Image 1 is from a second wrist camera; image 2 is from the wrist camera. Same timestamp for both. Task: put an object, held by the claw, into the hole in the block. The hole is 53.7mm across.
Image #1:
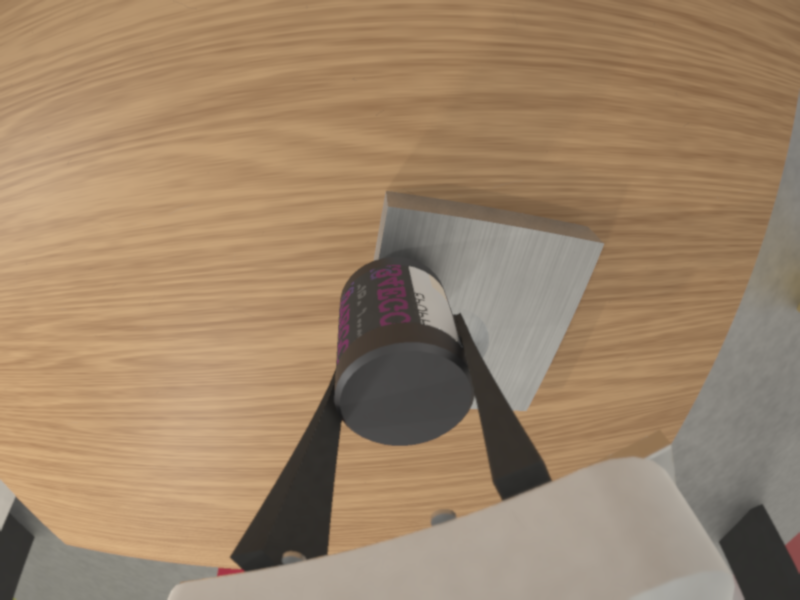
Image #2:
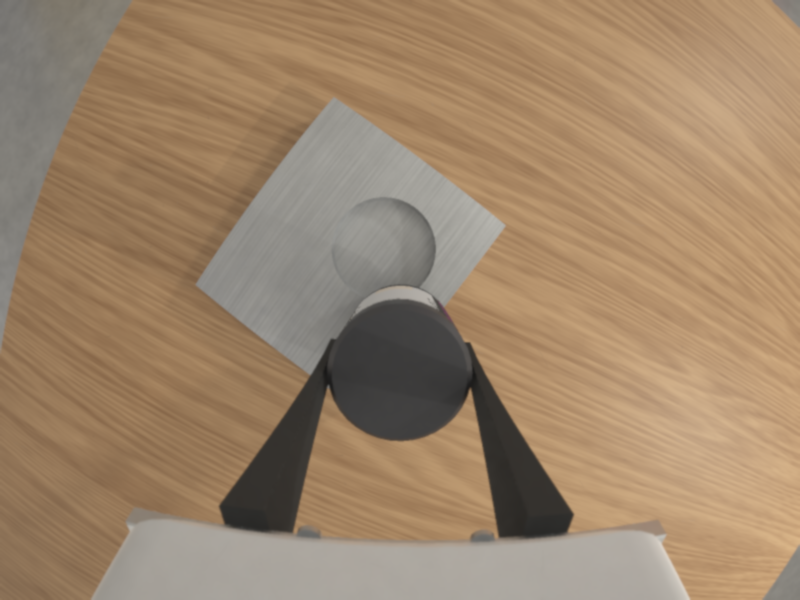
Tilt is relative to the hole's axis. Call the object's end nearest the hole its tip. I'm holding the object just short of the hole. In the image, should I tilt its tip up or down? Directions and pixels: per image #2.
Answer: Down
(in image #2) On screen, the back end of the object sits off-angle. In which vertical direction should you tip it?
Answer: Up
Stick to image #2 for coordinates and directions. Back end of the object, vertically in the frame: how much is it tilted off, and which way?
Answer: 2.6°, down
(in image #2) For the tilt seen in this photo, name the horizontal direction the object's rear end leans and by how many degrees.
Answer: Left, 2.1°
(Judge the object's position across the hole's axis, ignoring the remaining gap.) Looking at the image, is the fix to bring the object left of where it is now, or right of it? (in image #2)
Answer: The fix is to bring it left.
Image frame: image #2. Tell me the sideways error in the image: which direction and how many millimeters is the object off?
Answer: Right, 8.4 mm
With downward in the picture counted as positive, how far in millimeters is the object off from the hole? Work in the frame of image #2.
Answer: +43.3 mm
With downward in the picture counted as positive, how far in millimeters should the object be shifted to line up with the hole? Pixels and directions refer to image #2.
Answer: -43.3 mm
